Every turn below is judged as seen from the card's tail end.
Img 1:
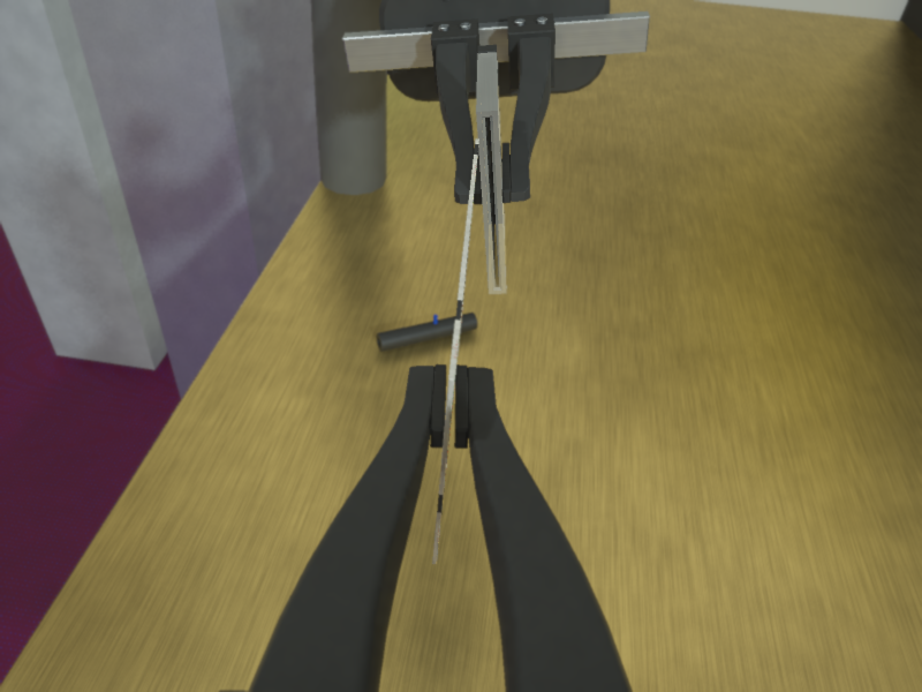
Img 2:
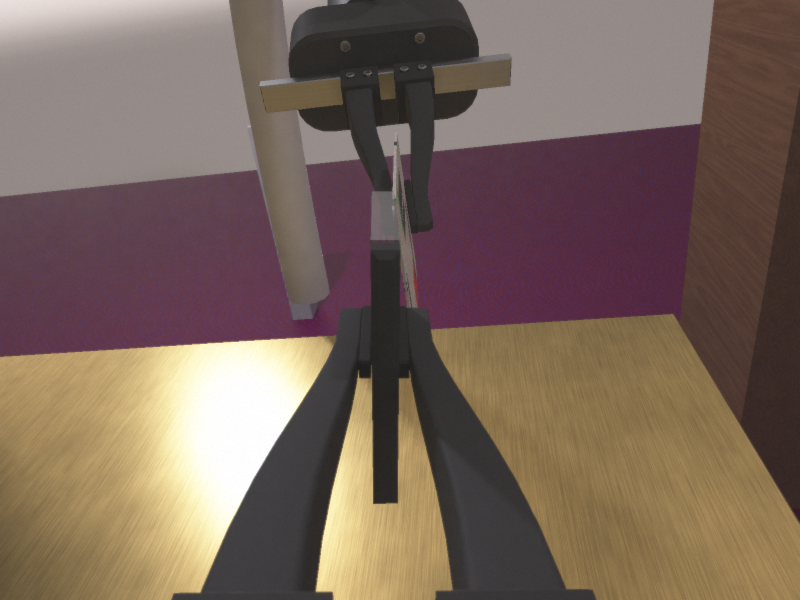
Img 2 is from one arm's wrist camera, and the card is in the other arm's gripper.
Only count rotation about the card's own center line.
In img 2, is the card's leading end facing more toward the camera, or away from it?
Toward
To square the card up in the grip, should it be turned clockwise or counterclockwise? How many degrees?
Counterclockwise, 3 degrees
